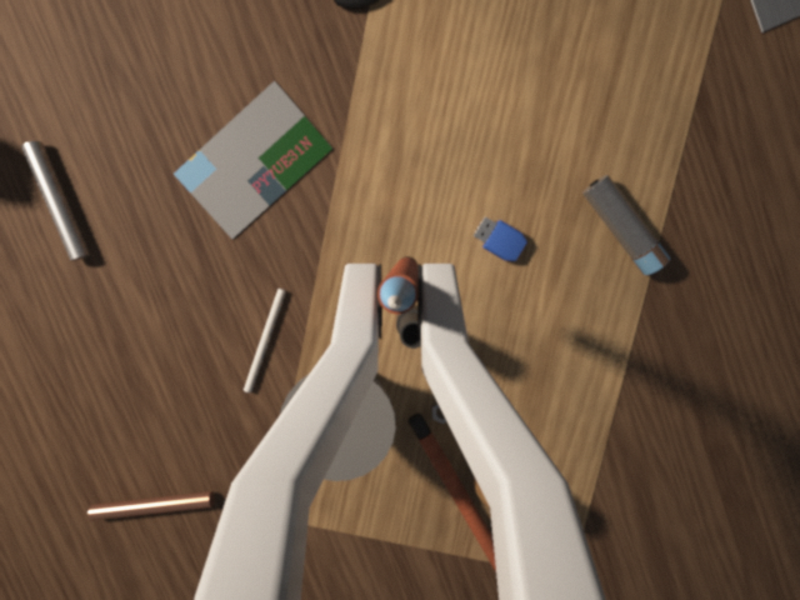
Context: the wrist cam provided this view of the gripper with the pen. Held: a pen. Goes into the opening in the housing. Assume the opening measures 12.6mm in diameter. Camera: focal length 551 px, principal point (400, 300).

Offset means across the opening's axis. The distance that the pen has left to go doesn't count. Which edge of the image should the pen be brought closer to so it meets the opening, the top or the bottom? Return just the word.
bottom
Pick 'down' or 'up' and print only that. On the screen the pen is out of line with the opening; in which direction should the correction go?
down
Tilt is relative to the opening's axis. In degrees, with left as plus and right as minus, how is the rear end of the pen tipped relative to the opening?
+2°
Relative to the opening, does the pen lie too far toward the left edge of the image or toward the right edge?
It lies too far toward the left edge.
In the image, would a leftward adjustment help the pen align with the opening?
No
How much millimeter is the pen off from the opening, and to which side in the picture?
3.7 mm to the left
